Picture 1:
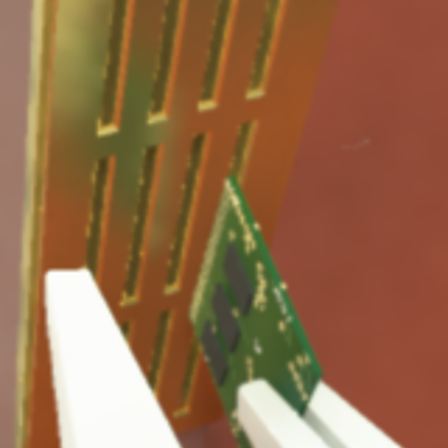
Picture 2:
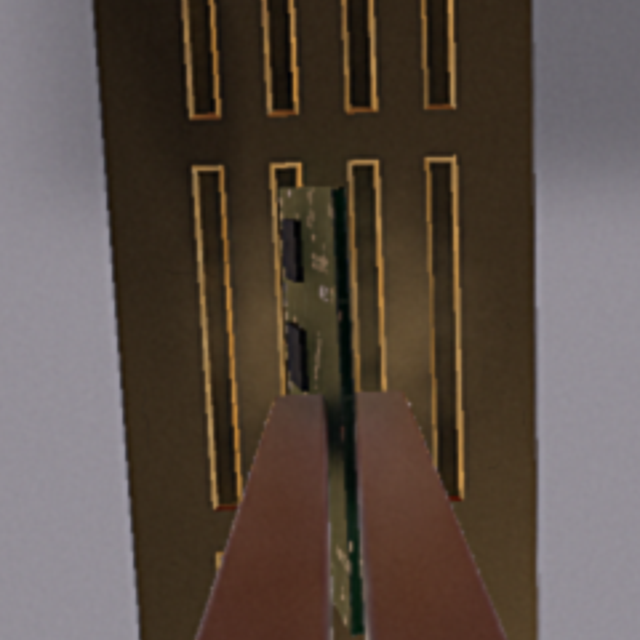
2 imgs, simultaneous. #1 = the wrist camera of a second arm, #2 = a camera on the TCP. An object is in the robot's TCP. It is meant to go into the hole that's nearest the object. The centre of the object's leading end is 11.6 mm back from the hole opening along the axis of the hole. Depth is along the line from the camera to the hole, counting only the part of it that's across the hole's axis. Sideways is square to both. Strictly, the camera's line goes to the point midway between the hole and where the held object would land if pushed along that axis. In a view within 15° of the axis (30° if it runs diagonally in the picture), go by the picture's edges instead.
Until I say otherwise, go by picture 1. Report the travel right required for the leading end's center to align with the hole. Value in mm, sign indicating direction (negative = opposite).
-0.6
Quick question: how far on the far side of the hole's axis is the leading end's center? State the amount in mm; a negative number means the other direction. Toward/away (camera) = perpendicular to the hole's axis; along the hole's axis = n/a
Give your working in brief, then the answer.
Leading end at [209, 249], hole at [186, 218]
Gap along the axis ≈ 11.6 mm
Pushed straight in, it lands at [186, 214]
Its miss has a component of 2.9 px toward the camera
Scale that way ≈ 2.51 px/mm
Offset = 2.9 / 2.51 = 1.2 mm
=> -1.2
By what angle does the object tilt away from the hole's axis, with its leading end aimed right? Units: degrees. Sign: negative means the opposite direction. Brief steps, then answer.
Leading end at [209, 249]
30 mm back along its center line: [254, 357]
If it were straight, that would be at [275, 347]
The difference has a component of 23.2 px left
At about 4.78 px/mm, that's 23.2 / 4.78 = 4.9 mm
Its tail end leans asin(4.9 / 30) = 9° that way, so its leading end points right
=> +9
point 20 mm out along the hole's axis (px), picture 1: [226, 279]
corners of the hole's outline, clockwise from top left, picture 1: [195, 137], [209, 133], [178, 289], [166, 292]
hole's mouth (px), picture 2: [293, 339]
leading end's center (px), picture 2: [292, 362]
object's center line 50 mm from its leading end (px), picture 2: [347, 415]
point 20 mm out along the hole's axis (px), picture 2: [290, 365]
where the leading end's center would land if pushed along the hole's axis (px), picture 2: [294, 348]
